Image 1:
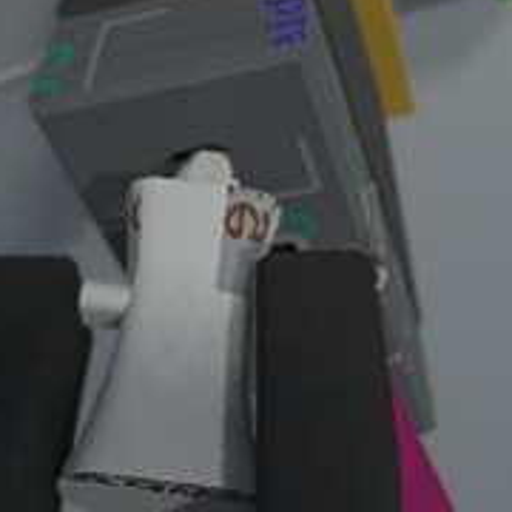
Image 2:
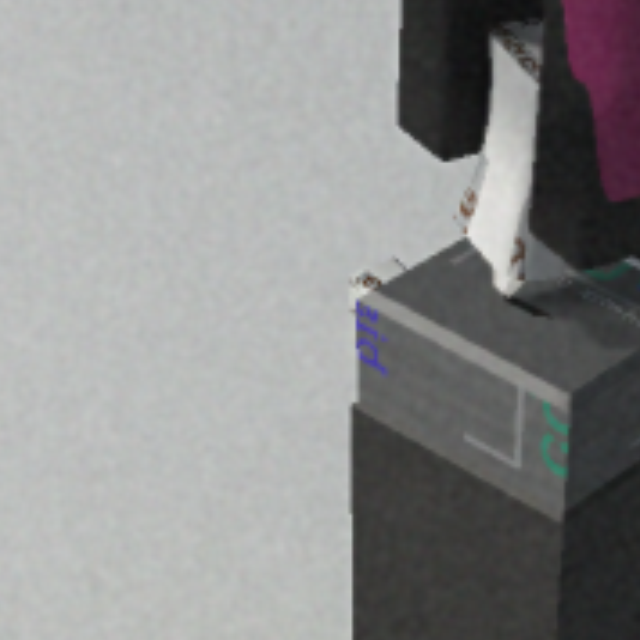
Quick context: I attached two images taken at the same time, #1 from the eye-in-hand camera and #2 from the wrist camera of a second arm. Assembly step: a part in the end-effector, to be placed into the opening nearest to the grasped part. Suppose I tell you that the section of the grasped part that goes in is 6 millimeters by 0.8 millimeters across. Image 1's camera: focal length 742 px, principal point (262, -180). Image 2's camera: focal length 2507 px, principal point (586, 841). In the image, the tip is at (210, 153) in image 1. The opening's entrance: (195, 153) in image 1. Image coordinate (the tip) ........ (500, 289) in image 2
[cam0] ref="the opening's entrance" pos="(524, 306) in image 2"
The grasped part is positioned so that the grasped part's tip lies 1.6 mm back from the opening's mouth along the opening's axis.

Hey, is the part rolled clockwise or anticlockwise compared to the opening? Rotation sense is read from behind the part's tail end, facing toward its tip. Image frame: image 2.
clockwise
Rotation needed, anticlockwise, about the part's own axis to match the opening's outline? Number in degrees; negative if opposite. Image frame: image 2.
20.7
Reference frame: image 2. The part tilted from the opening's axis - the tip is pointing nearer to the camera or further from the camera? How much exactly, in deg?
nearer, 1.4°
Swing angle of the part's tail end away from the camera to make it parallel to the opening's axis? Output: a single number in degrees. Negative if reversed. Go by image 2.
-1.4
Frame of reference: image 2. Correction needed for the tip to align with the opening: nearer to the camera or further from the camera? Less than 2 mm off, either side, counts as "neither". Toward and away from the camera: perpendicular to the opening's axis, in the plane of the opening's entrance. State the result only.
neither
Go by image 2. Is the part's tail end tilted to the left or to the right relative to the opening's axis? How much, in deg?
right, 8.4°
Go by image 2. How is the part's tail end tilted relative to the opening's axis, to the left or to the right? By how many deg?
right, 8.4°
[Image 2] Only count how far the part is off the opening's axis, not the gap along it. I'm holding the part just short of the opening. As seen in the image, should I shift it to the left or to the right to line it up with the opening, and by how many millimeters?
To the right, 2.5 mm
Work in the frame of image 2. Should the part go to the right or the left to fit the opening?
It should go to the right.
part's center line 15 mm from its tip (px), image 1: (186, 322)
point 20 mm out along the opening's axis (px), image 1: (171, 369)
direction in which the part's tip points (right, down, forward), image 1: [0.07, -0.53, 0.84]
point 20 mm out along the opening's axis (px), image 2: (532, 130)
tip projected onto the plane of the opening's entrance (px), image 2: (499, 302)
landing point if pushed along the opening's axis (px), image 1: (212, 139)
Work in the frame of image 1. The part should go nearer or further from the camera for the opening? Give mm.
Further, 2.0 mm.
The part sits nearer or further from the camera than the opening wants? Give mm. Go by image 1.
Nearer, 2.0 mm.
